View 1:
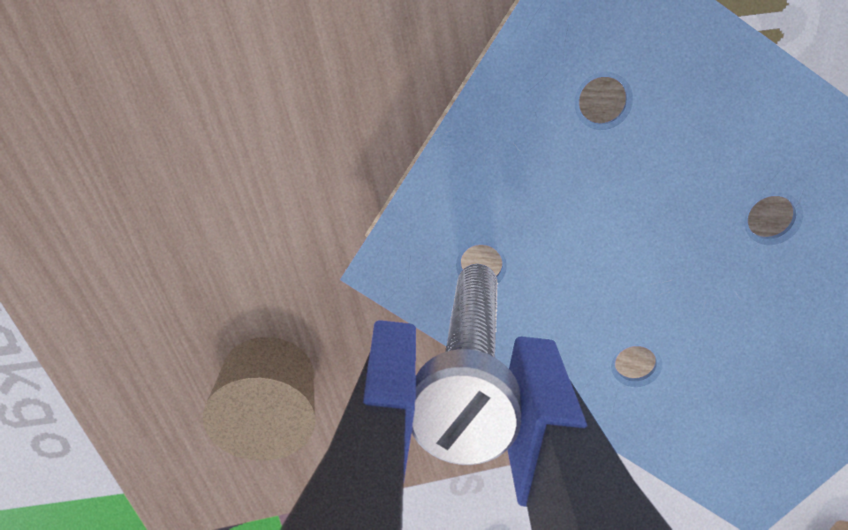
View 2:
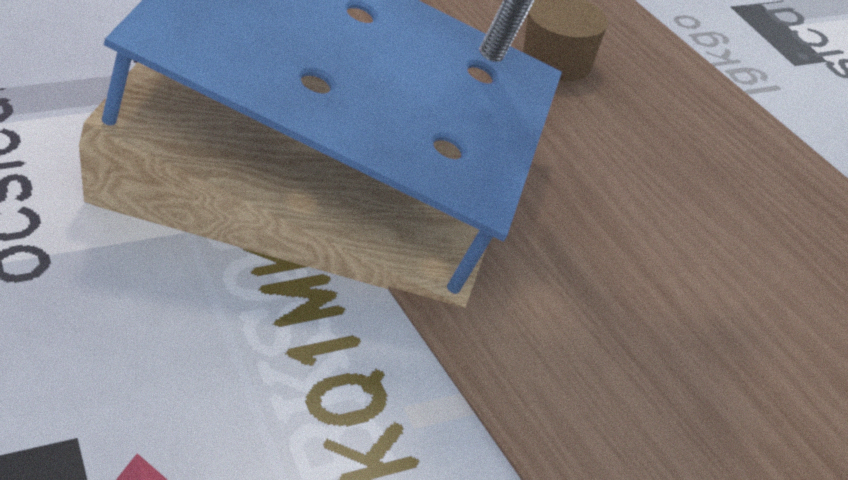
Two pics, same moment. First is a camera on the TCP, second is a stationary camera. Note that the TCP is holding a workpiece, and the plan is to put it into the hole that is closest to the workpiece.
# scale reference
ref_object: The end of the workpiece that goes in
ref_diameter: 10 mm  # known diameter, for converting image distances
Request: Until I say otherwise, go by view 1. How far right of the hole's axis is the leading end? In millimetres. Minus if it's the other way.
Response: 0
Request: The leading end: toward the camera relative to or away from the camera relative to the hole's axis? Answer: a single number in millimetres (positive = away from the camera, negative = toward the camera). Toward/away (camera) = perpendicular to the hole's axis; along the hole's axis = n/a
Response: 1
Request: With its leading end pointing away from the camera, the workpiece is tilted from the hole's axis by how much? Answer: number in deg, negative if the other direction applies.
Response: 1
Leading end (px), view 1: (477, 281)
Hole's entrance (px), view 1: (481, 265)
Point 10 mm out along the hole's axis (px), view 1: (479, 281)
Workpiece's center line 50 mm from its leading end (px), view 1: (466, 391)
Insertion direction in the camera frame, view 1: [0.12, -0.37, 0.92]
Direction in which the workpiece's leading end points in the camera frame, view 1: [0.11, -0.36, 0.93]
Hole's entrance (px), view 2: (482, 71)
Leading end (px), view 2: (490, 54)
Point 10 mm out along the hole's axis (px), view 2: (492, 51)
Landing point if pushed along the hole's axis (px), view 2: (482, 70)
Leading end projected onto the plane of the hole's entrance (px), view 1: (478, 269)
